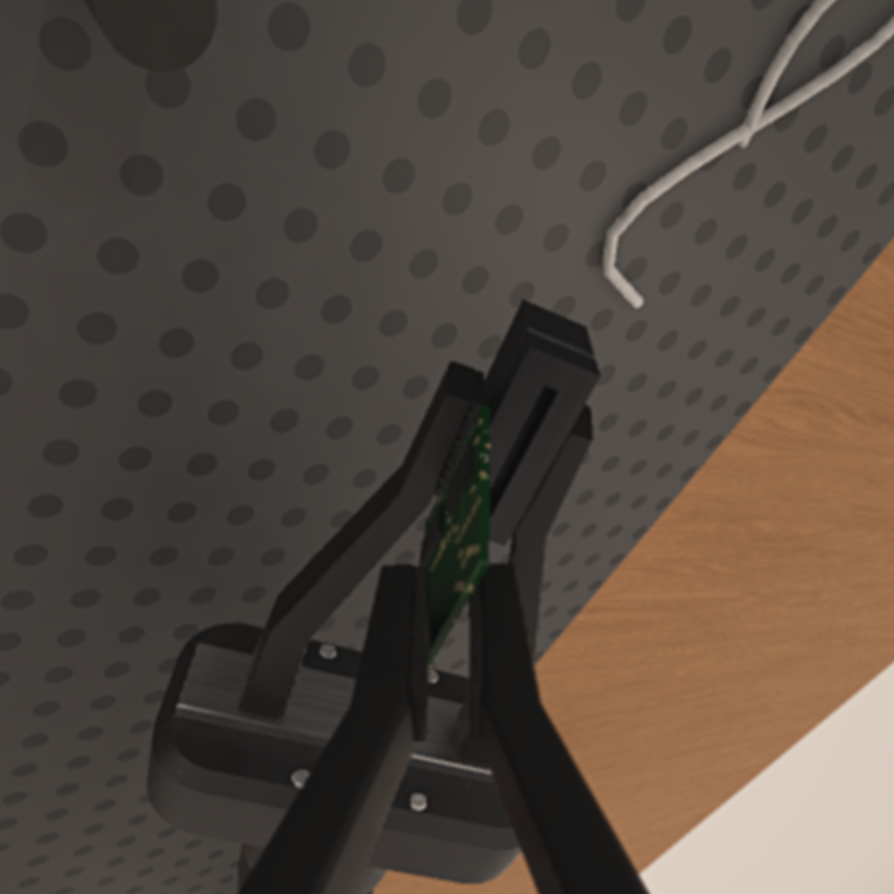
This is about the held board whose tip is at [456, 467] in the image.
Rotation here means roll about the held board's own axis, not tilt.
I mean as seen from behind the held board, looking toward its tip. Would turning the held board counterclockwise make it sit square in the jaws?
Yes
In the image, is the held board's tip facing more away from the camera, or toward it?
Away
